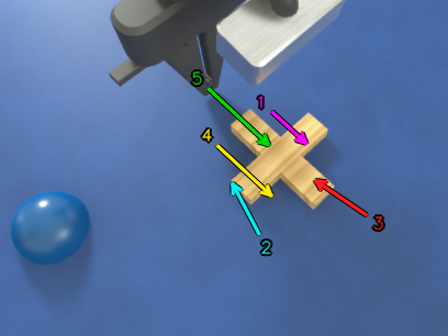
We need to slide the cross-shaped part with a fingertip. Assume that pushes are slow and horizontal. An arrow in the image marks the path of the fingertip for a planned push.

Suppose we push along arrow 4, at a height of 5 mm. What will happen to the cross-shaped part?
It slides, and turns counterclockwise by about 35° (seen from above).
